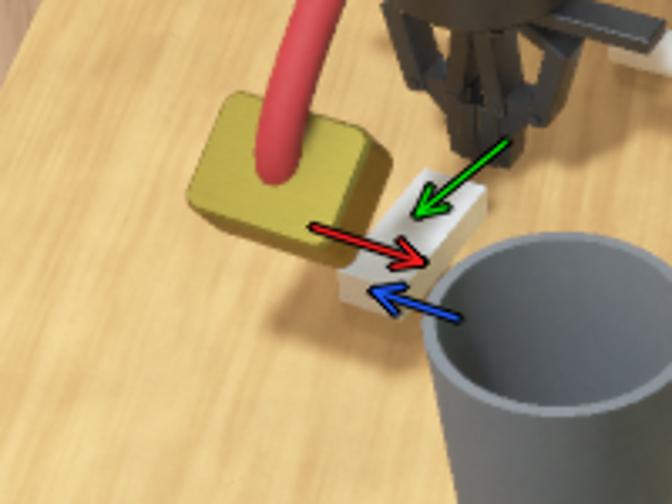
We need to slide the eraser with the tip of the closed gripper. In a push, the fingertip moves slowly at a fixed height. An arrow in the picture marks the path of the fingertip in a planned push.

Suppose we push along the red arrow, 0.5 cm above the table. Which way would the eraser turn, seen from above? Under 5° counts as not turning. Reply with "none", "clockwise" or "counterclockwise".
counterclockwise
